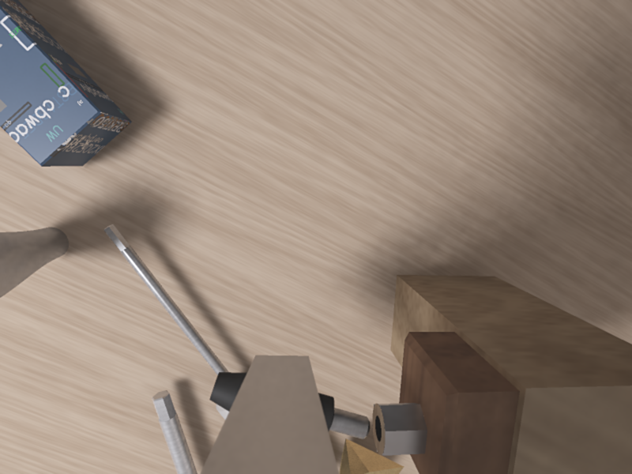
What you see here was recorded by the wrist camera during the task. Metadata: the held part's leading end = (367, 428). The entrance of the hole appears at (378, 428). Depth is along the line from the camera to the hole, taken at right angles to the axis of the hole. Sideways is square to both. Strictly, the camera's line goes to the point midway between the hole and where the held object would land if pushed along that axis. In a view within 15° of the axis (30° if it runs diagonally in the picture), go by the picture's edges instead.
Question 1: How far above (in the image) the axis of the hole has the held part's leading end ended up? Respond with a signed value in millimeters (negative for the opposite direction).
0.1
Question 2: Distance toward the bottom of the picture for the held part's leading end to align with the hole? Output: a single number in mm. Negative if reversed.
0.1
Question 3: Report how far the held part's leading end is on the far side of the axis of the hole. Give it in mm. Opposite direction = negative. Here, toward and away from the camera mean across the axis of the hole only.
-0.1
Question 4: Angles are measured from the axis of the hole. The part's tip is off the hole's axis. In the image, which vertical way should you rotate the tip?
Up
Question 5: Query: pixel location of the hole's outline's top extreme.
(377, 415)
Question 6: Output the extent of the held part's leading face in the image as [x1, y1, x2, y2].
[364, 420, 370, 436]
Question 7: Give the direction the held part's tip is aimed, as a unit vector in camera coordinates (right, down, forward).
[0.94, 0.31, 0.11]
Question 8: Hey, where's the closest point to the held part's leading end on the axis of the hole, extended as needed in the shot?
(367, 428)
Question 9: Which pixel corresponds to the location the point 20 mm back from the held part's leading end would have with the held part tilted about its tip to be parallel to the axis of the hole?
(290, 431)
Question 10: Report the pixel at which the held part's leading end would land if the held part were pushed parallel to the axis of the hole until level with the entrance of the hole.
(378, 428)
